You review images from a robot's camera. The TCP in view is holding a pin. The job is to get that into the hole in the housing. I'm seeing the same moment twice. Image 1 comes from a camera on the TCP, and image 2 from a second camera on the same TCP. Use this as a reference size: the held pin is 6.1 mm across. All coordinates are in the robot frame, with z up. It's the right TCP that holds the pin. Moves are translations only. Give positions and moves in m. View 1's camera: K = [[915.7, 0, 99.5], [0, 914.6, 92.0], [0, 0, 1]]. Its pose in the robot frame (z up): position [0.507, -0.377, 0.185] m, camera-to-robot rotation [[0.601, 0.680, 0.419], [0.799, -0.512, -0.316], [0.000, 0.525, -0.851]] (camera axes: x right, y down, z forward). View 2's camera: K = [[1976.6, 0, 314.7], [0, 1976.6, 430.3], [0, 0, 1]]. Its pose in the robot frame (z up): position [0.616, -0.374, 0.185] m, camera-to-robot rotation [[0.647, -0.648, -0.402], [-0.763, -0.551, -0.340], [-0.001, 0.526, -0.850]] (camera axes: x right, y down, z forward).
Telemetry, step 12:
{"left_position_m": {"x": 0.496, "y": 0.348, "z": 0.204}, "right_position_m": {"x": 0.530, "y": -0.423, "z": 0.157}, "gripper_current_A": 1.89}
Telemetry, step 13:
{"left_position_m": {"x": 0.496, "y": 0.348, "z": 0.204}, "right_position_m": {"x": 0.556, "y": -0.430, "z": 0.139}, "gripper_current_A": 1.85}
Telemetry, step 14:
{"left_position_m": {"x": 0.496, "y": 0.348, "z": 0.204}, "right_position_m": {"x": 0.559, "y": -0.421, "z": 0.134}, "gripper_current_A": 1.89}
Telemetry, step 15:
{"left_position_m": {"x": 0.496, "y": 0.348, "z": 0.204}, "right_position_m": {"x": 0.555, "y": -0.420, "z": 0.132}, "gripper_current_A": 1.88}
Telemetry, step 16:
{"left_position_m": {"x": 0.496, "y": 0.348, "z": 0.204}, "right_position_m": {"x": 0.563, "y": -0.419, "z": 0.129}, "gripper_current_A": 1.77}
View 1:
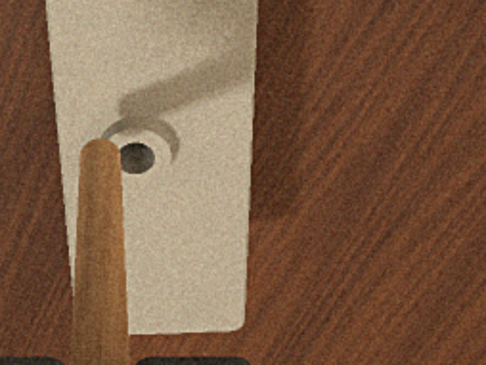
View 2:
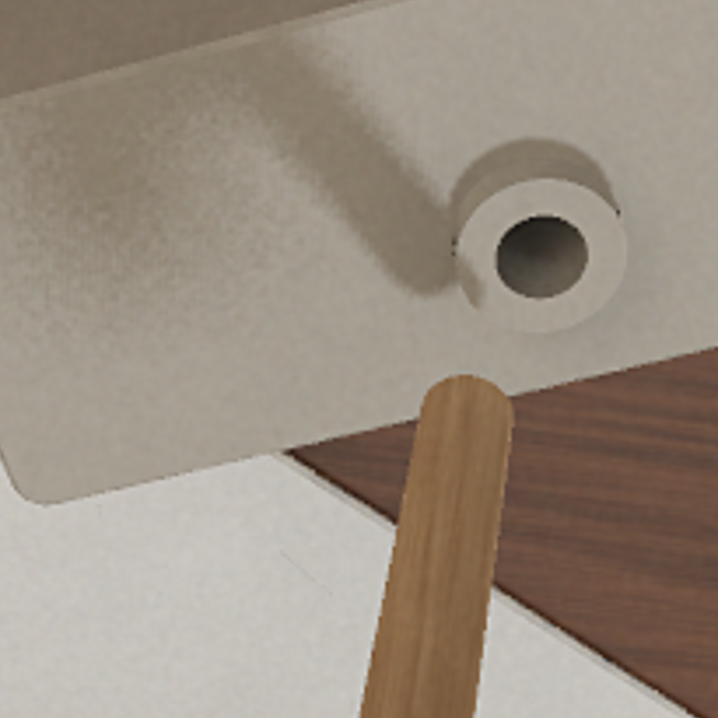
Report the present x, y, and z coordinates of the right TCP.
{"x": 0.563, "y": -0.419, "z": 0.129}
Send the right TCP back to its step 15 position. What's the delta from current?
{"x": -0.008, "y": -0.001, "z": 0.003}
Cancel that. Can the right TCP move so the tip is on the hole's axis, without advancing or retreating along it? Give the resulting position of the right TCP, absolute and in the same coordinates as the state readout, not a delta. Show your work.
Now at {"x": 0.563, "y": -0.419, "z": 0.129}
Move by {"x": 0.009, "y": 0.001, "z": 0.000}
x: 0.563 + 0.009 = 0.572
y: -0.419 + 0.001 = -0.418
z: 0.129 + 0.000 = 0.129
So: {"x": 0.572, "y": -0.418, "z": 0.129}
